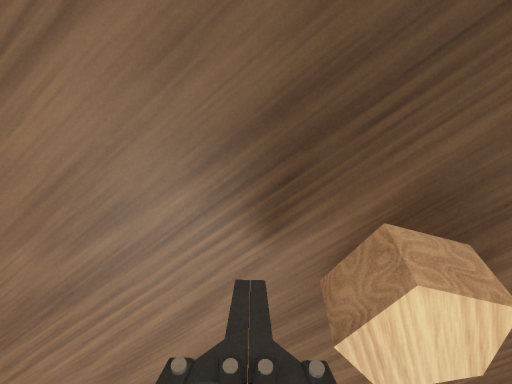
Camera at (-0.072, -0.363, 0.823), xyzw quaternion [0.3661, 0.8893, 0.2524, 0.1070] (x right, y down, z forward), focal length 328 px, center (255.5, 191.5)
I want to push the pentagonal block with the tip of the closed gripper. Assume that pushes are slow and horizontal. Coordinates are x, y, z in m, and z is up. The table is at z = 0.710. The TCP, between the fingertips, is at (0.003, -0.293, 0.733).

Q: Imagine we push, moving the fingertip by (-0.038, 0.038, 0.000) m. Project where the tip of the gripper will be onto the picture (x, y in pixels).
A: (383, 292)

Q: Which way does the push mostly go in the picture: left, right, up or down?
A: right

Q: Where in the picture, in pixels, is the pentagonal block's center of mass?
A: (408, 309)

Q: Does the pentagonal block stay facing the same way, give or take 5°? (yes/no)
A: no

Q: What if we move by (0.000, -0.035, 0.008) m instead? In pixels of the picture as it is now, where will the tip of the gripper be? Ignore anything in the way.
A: (177, 260)
